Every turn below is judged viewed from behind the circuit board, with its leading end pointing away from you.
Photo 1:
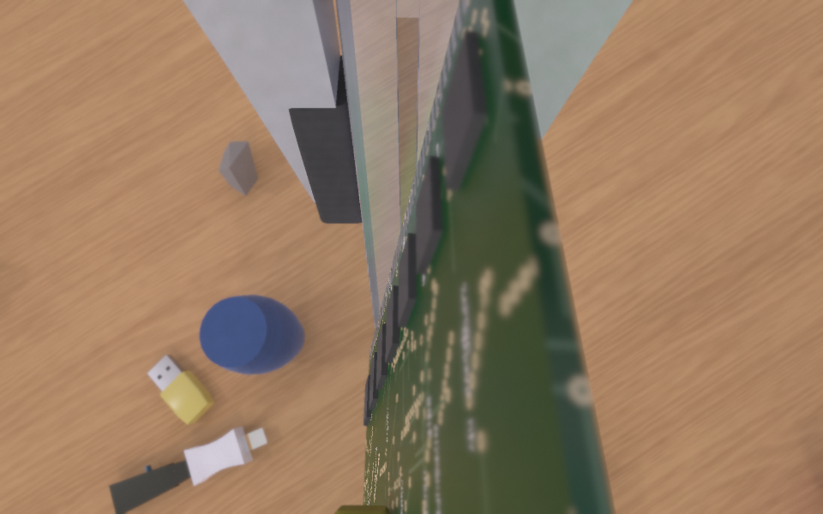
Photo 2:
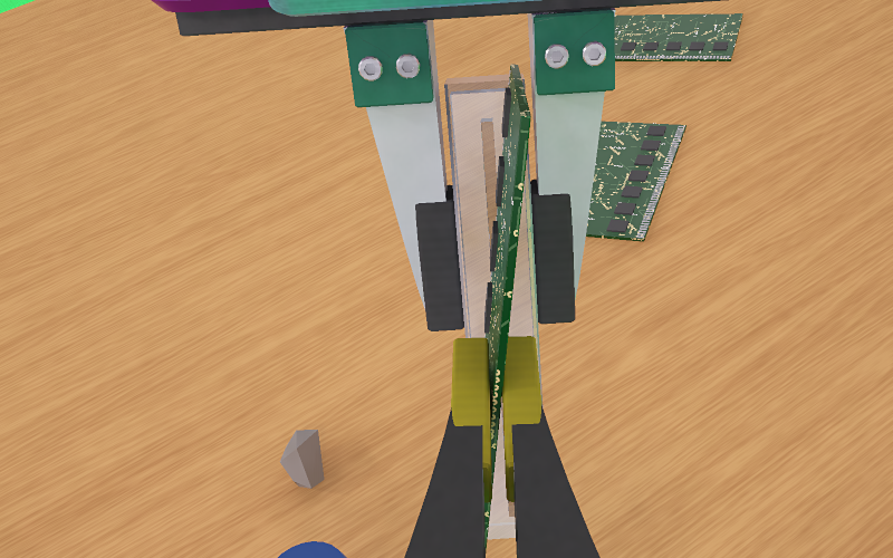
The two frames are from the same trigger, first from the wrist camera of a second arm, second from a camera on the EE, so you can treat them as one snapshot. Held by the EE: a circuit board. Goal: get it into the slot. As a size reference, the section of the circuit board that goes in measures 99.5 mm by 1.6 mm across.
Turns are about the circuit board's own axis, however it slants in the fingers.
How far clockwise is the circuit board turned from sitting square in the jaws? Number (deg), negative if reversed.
7

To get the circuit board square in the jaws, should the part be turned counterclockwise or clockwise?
counterclockwise
